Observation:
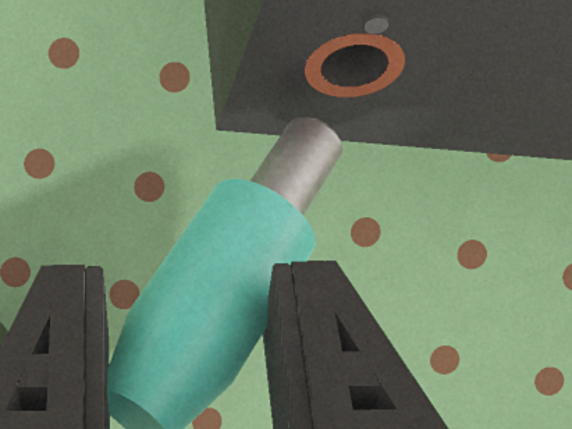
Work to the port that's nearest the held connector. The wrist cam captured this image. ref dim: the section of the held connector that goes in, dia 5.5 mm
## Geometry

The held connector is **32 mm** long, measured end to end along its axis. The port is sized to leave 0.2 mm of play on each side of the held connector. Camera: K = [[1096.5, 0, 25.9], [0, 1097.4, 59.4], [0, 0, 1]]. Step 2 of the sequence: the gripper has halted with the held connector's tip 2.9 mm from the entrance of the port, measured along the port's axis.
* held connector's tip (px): x=318, y=133
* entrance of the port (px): x=354, y=66
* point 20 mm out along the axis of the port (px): x=394, y=261
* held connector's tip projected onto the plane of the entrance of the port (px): x=314, y=108
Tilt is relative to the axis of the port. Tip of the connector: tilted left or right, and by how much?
Right by 32°
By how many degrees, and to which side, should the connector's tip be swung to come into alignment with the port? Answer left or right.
32 degrees, left
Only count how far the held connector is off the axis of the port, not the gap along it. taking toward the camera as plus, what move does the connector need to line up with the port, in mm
+5 mm
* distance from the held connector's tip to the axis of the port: 7 mm
